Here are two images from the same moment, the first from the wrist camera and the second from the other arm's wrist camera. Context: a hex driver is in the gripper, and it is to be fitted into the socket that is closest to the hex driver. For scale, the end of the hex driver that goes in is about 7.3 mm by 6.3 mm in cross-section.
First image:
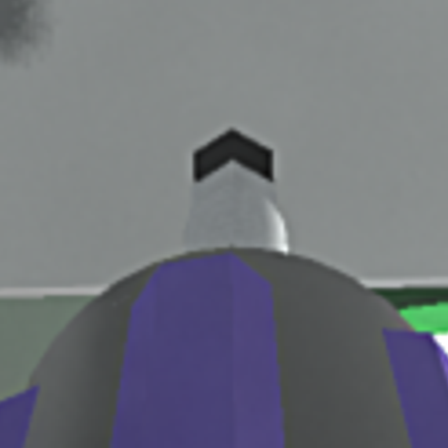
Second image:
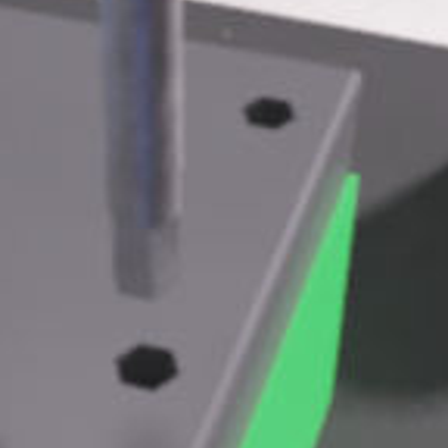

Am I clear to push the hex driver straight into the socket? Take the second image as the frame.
Yes. It's lined up and straight, so push it straight in.

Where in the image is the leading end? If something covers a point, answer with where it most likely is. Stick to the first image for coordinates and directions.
(234, 209)

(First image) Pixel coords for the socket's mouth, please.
(233, 175)

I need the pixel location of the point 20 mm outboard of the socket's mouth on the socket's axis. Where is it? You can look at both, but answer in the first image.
(235, 231)

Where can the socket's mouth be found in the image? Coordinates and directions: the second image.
(146, 366)

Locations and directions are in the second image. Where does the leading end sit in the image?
(145, 280)

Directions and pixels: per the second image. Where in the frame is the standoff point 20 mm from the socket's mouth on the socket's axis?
(144, 225)

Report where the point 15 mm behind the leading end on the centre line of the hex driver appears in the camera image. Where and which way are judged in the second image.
(143, 163)

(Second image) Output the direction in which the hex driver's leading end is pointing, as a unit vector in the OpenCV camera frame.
[0.02, 0.68, 0.73]

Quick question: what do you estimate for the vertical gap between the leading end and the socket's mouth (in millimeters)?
13 mm

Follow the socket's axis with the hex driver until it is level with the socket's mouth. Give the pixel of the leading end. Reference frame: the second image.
(146, 367)

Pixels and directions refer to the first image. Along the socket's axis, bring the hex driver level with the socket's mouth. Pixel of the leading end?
(233, 175)

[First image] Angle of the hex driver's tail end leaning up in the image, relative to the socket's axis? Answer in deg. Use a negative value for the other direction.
0
